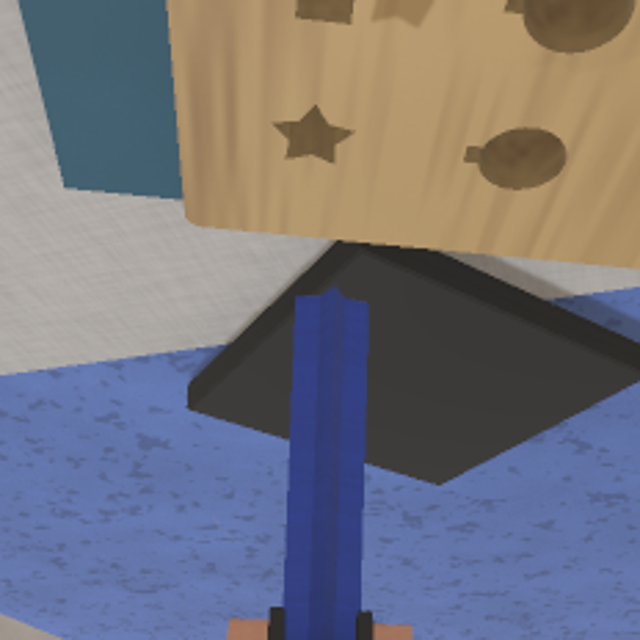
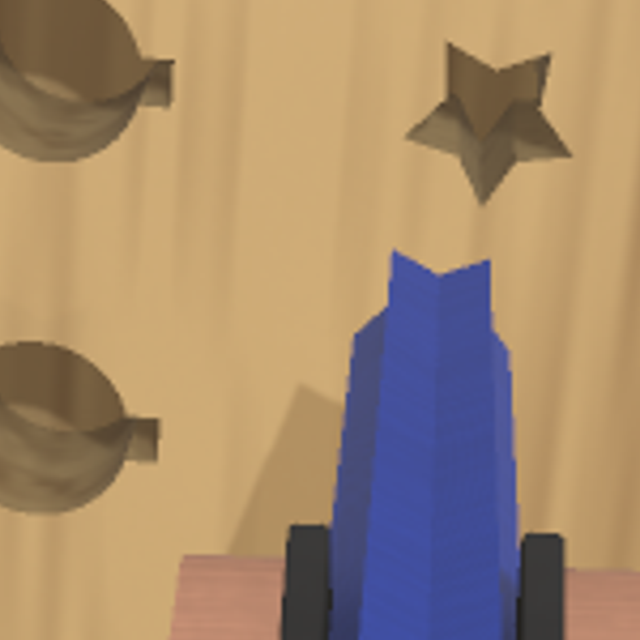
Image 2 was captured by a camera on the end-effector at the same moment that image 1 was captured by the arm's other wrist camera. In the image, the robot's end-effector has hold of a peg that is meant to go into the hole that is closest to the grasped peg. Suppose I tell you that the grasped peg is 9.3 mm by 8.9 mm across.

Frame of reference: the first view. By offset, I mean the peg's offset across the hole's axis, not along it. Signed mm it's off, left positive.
-3 mm

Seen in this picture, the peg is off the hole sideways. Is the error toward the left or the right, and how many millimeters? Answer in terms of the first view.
Toward the right, 3 mm

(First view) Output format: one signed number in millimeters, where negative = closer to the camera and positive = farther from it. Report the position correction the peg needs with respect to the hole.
5

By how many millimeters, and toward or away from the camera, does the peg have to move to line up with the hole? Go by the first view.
5 mm away from the camera.

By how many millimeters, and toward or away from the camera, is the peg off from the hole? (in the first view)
5 mm toward the camera.
